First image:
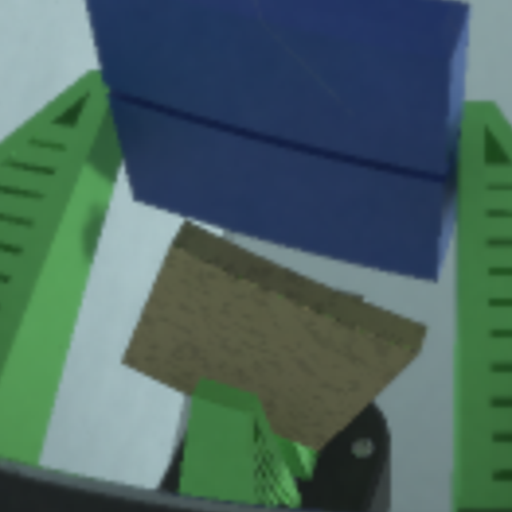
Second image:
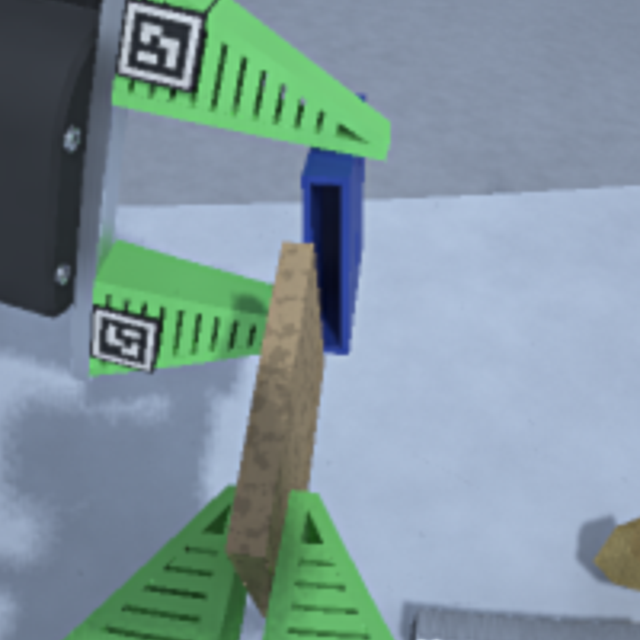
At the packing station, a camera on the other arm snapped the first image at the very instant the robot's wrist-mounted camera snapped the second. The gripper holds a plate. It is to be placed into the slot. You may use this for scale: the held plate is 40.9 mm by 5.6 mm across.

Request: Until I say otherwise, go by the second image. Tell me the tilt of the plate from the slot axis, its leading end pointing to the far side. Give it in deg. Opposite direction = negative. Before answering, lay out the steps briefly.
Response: Leading end at [305, 308]
50 mm back along its center line: [268, 553]
If it were straight, that would be at [264, 503]
The difference has a component of 61.5 px to the far side
At about 3.75 px/mm, that's 61.5 / 3.75 = 16.4 mm
Its tail end leans asin(16.4 / 50) = 19° that way, so its leading end points to the near side
Answer: -19
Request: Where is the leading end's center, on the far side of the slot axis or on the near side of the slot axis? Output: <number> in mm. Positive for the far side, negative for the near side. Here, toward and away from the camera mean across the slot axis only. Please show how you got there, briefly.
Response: The second image: leading end at [305, 308], slot at [326, 271]
The first image: leading end at [300, 289], slot at [290, 220]
Let g be the gap along the axis, d the offset away from the second image's camera, and s the offset to the right in the second image
s ≈ -2.6 mm
In the second image it looks 7.8 mm out along the axis: 0.56 g + 0.83 d + 0.01 s = 7.8
In the first image it looks 11.4 mm out along the axis: 0.59 g - 0.2 d - 0.79 s = 11.4
Solving: g = 15.5 mm, d = -1.0 mm
Answer: -1.0
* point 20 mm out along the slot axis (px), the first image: [298, 289]
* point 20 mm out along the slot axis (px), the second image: [315, 328]
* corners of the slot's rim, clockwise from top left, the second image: [310, 184], [341, 185], [341, 348], [313, 346]
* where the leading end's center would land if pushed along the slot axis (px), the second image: [314, 265]
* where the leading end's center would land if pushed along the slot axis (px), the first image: [294, 235]
